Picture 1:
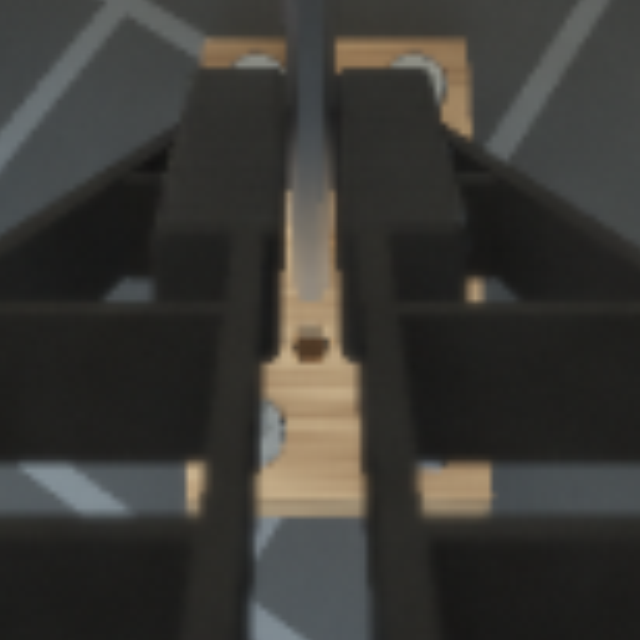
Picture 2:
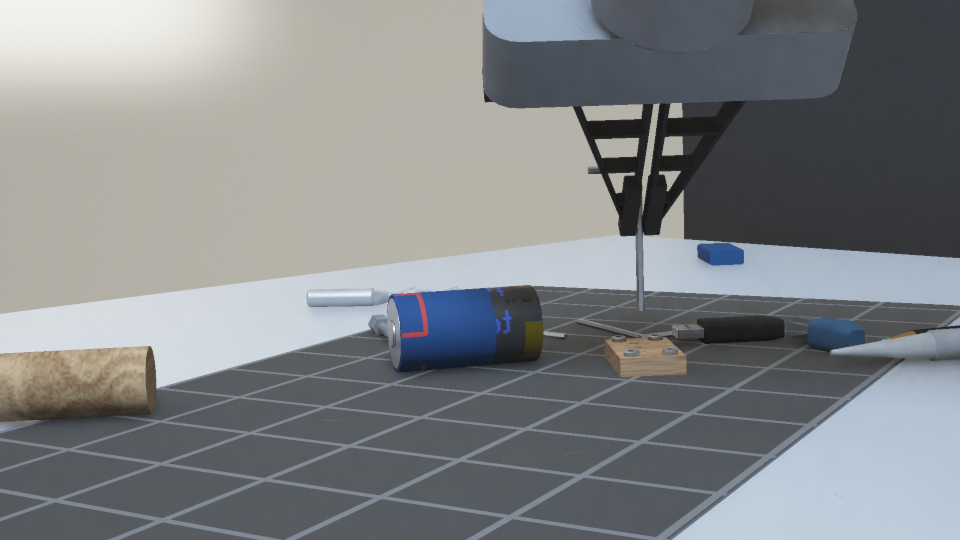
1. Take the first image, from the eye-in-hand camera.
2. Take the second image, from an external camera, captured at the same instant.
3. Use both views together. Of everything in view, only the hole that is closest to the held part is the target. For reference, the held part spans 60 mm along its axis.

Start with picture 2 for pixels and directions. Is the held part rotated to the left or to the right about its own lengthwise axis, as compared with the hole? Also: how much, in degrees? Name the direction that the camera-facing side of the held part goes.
Unclear from this view: probably between 36° left and 7° right. A closer look or another angle would help.
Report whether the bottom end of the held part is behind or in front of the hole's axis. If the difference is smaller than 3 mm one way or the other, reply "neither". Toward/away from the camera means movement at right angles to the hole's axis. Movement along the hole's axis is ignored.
neither
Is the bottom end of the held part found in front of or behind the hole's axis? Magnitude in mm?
0 mm
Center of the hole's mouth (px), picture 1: (310, 342)
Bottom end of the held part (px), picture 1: (310, 285)
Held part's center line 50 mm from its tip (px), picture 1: (310, 27)
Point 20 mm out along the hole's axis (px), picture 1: (310, 275)
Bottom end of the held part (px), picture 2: (640, 310)
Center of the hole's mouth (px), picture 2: (641, 351)
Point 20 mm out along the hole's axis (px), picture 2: (640, 303)
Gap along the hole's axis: 17 mm
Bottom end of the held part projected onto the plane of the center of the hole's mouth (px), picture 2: (641, 351)
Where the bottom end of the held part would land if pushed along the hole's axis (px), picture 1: (310, 341)
